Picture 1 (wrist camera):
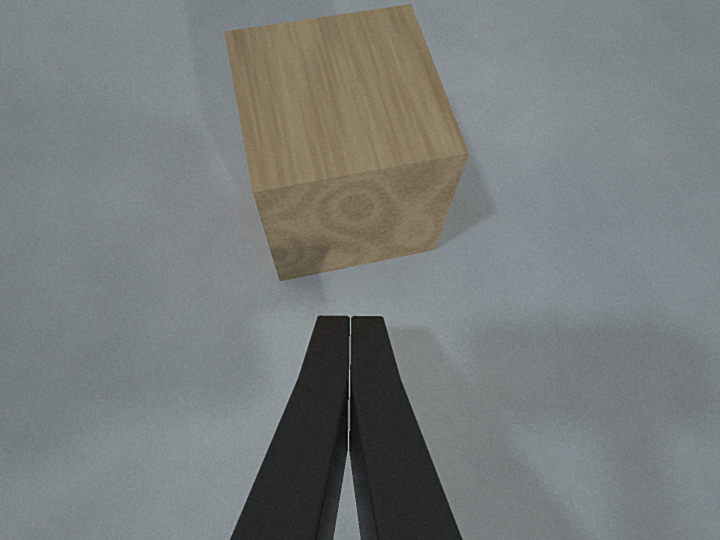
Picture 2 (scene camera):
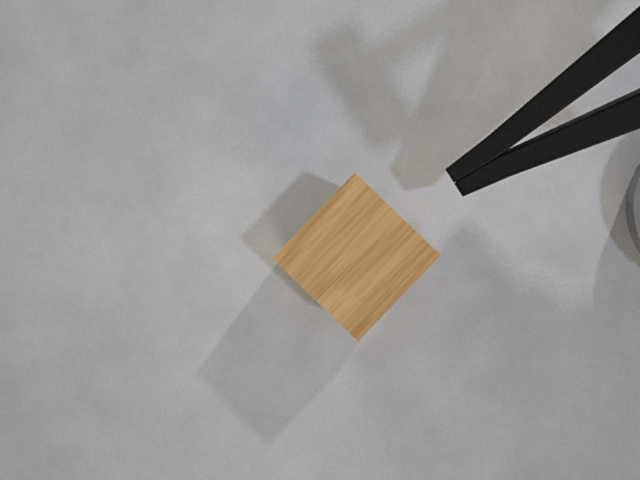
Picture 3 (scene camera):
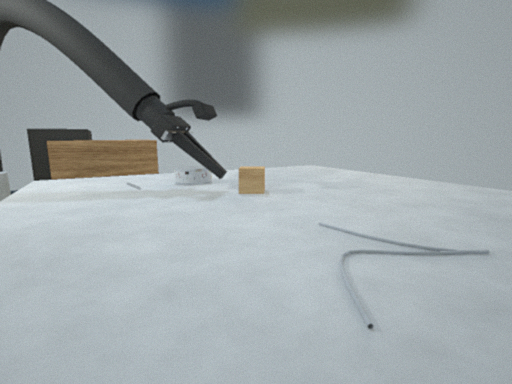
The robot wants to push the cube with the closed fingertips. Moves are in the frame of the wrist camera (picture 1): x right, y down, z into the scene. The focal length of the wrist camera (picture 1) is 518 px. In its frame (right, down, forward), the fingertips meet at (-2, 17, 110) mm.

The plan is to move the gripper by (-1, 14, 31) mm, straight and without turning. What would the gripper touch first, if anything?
The table

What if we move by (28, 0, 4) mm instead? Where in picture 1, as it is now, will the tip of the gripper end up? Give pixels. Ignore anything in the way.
(479, 349)

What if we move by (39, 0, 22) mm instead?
(505, 338)

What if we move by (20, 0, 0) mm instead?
(443, 352)

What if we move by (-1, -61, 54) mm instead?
(348, 133)

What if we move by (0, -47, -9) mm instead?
(349, 116)

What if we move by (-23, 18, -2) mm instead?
(240, 442)
